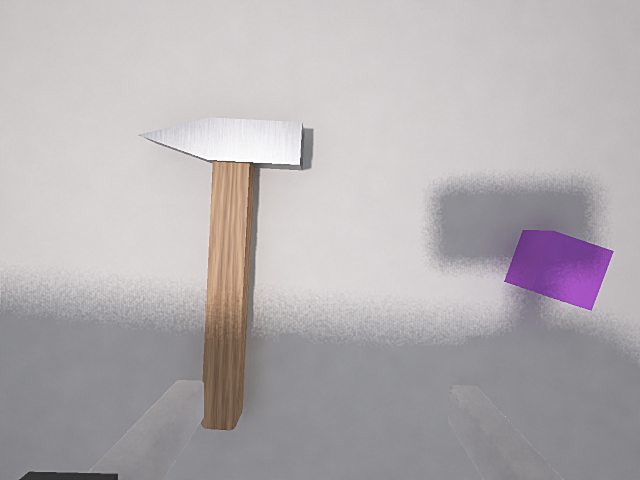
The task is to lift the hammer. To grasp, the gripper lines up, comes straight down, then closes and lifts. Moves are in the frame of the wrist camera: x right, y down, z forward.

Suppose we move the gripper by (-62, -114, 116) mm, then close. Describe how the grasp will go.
It's held firmly, and lifts cleanly.

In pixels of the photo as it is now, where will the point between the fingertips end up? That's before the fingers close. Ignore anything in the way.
(233, 169)

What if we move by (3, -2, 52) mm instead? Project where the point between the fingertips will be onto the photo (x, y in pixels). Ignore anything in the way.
(330, 360)

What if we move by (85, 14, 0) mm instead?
(535, 437)
